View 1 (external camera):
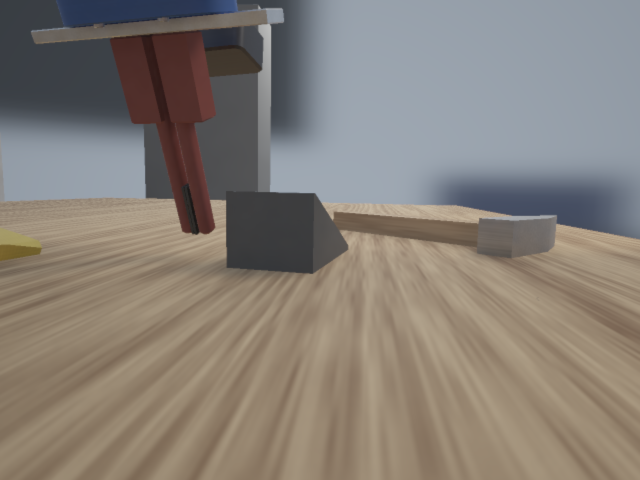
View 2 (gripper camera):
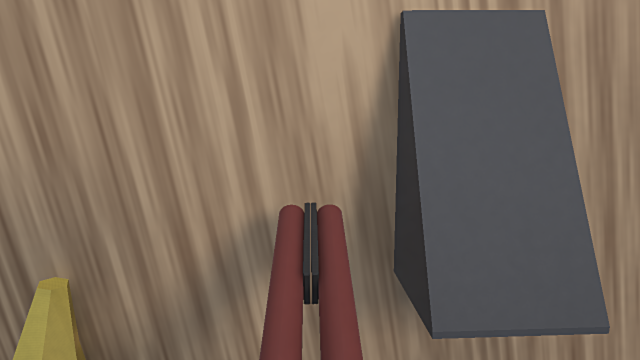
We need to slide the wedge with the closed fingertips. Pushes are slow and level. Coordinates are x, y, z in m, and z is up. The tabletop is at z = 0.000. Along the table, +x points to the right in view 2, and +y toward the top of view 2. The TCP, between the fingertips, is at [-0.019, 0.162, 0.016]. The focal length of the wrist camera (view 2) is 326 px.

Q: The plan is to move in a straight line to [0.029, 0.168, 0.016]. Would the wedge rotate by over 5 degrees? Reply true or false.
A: false

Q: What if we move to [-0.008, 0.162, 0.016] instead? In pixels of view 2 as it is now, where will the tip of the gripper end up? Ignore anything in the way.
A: [345, 215]

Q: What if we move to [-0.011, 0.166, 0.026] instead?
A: [337, 211]
